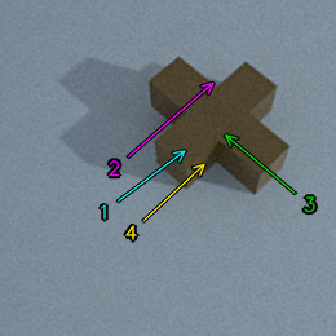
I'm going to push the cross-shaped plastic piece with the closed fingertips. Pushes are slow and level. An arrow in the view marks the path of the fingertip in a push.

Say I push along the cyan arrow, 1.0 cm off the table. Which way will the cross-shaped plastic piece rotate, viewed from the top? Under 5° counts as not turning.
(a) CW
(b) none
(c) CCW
b
